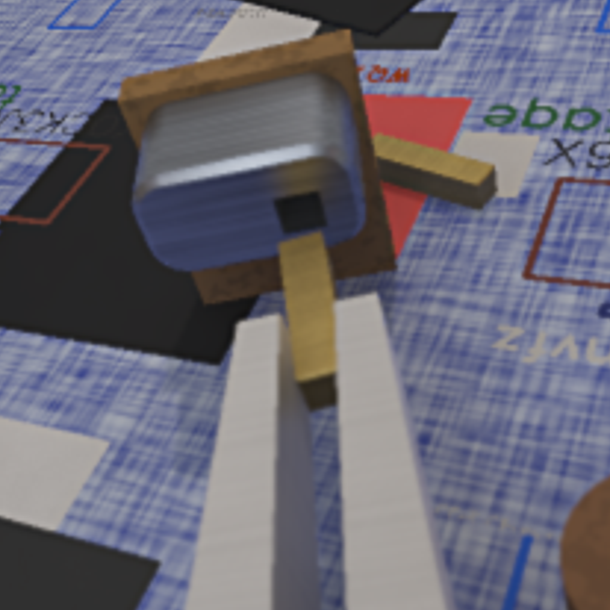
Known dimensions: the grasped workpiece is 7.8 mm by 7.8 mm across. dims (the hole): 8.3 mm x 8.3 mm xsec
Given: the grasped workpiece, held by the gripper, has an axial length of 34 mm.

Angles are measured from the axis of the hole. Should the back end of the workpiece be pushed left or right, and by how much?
Left, 4°

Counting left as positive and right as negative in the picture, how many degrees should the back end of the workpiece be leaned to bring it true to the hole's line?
4°

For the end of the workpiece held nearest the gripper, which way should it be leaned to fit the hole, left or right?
left

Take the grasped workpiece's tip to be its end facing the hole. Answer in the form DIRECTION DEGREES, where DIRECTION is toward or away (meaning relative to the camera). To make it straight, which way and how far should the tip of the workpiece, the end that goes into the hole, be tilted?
toward 4

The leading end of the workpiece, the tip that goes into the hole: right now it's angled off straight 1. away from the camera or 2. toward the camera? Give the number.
1

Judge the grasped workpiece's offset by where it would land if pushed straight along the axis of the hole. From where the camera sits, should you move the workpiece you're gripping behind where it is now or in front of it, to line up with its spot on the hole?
In front

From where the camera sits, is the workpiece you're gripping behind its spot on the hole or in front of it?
Behind
